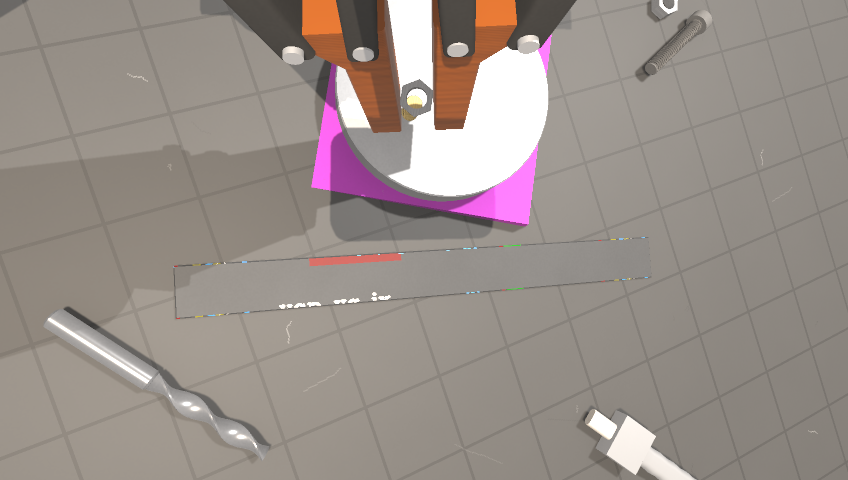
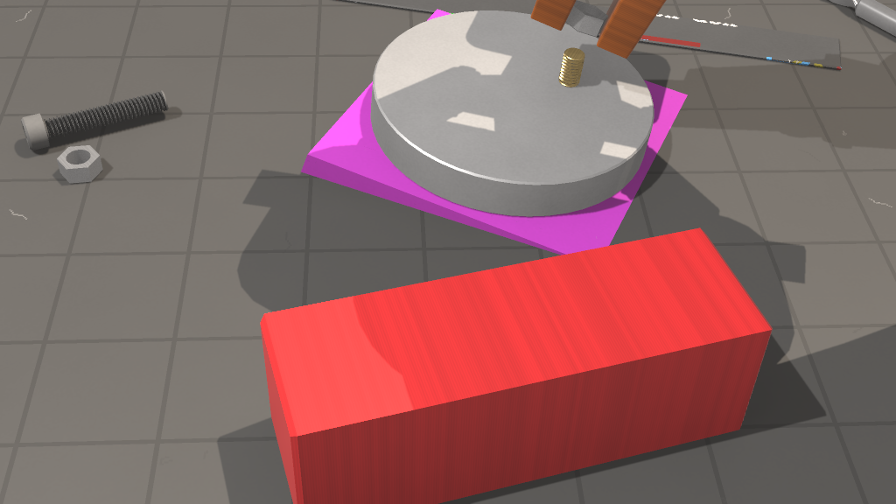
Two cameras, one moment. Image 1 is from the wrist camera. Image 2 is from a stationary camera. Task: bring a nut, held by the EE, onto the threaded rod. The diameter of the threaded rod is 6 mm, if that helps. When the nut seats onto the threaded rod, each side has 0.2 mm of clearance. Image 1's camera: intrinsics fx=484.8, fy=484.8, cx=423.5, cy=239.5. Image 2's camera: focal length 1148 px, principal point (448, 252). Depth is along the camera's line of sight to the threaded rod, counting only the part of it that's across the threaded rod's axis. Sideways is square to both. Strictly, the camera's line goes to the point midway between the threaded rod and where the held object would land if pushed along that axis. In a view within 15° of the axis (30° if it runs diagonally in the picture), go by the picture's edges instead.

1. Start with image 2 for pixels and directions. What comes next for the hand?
Swing the nut's rear end 12° to the left and 14° toward the viewer, pivoting on its leading end. Shift the nut 1 mm to the left and 1 mm toward the viewer. Then slide it straight on.
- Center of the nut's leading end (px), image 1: (417, 99)
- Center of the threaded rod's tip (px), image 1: (414, 103)
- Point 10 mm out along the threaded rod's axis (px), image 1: (419, 92)
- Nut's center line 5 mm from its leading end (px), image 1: (416, 97)
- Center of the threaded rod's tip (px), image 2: (574, 53)
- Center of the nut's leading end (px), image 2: (582, 27)
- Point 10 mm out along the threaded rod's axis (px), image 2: (581, 22)
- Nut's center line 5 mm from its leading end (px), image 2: (590, 10)
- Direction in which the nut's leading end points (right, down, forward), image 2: [-0.35, 0.79, 0.50]
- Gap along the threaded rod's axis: 8 mm
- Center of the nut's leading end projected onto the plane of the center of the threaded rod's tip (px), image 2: (577, 51)
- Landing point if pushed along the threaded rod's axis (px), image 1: (412, 107)
